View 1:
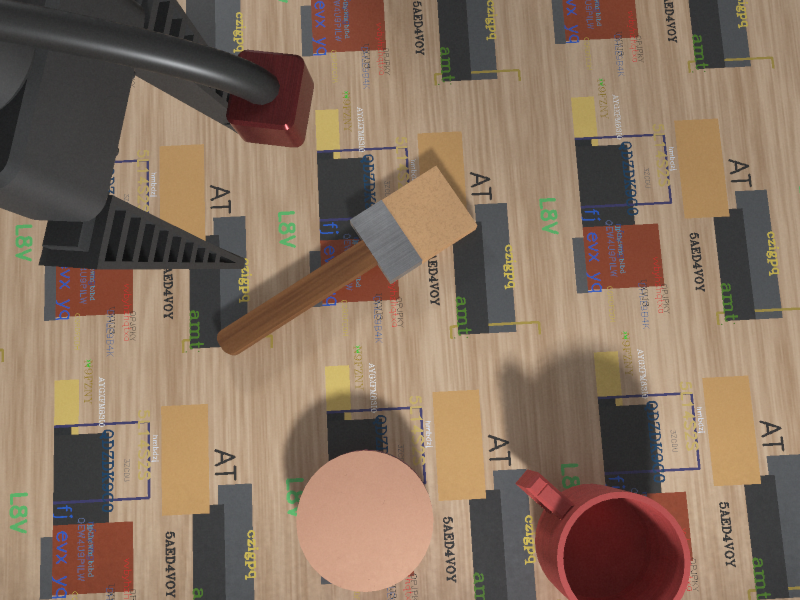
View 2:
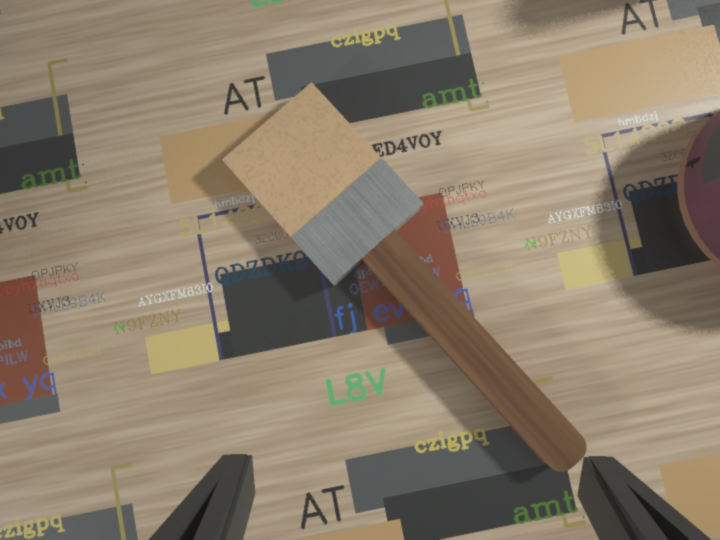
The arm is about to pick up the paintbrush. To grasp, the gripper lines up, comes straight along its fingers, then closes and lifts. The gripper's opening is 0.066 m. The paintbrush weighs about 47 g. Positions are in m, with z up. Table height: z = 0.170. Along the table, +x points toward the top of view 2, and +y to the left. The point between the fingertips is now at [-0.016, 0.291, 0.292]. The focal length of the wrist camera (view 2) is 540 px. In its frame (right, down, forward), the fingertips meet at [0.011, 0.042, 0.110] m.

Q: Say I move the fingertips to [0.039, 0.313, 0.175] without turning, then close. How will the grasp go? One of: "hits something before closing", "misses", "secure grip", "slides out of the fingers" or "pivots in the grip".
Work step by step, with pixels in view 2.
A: Open fingertips: [263, 262] and [417, 262]
Their height above the table: 0.005 m
Way in: a finger hits the paintbrush at [421, 280].
Answer: hits something before closing

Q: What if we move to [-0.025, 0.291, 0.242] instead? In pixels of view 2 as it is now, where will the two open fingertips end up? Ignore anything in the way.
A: [289, 456] and [513, 457]

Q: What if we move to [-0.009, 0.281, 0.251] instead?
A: [322, 405] and [559, 406]

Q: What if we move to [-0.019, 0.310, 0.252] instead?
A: [218, 442] and [456, 443]

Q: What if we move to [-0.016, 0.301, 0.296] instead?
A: [199, 479] and [536, 481]

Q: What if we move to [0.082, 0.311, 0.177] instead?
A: [268, 162] and [421, 162]

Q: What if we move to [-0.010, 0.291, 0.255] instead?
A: [283, 412] and [525, 413]
